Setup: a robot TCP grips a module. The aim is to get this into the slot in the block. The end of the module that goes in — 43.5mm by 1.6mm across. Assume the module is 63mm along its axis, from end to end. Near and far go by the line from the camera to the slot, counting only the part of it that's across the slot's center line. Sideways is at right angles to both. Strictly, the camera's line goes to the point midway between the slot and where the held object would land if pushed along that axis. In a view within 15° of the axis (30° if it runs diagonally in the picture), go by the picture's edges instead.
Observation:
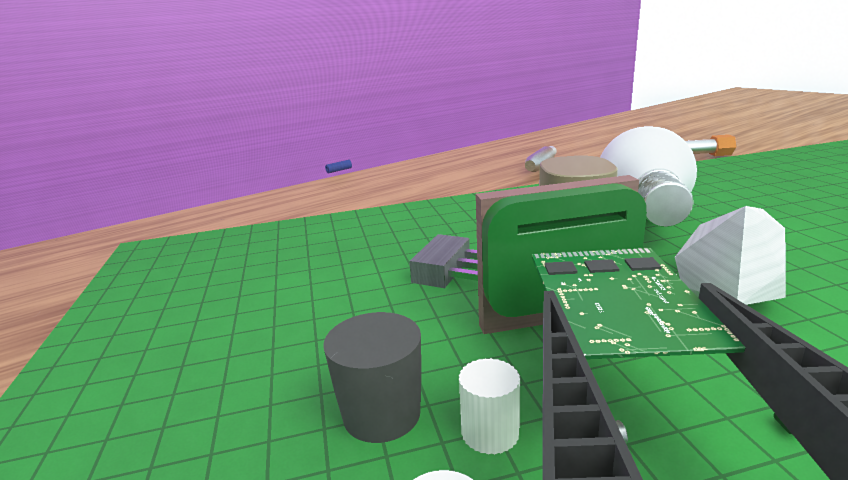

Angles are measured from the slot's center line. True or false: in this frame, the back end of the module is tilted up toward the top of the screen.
False
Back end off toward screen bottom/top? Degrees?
Toward screen bottom, 8°
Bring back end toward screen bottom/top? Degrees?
Toward screen top, 8°
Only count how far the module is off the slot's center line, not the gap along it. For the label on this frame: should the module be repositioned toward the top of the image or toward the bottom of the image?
Top
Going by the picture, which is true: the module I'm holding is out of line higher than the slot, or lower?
lower
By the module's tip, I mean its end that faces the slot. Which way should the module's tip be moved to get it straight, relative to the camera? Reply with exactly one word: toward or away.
toward
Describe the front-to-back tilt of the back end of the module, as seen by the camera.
Leaning toward the camera
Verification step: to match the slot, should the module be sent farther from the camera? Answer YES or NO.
NO
